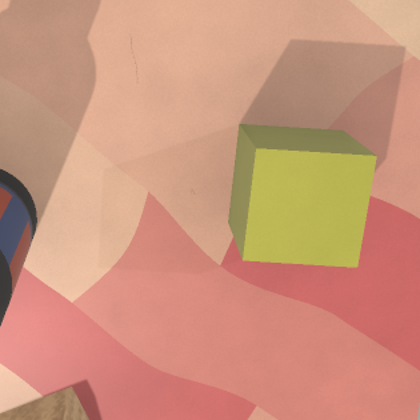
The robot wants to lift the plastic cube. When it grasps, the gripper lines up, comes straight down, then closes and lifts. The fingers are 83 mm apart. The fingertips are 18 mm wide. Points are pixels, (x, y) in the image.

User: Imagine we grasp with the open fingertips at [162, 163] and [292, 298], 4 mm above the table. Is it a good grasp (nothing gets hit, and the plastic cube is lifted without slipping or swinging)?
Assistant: No.
